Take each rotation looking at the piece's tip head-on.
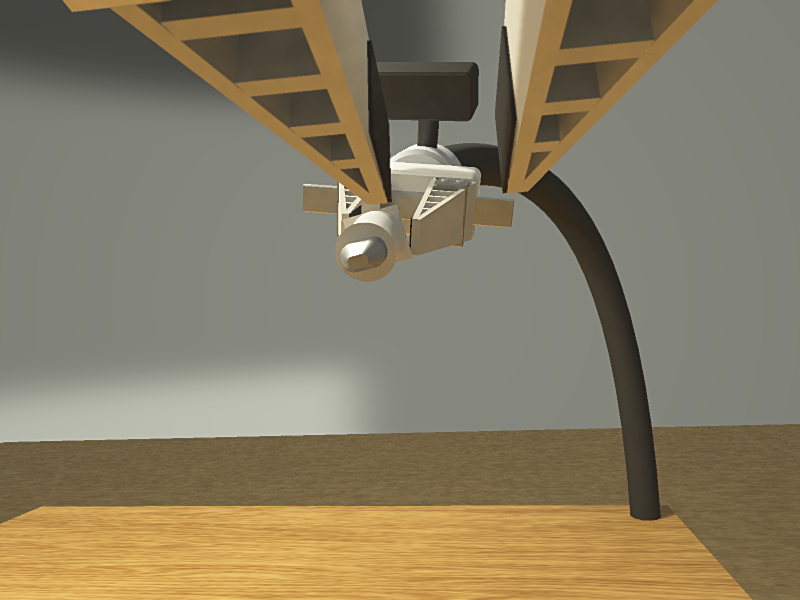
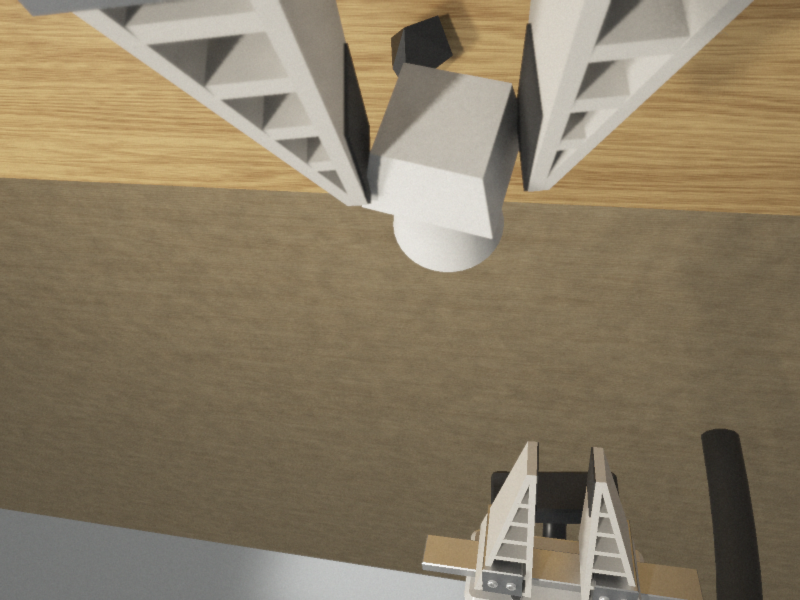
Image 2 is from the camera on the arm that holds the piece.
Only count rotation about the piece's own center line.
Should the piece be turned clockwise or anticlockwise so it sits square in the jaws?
clockwise
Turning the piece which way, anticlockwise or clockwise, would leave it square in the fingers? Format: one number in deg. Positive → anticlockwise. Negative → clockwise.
-20
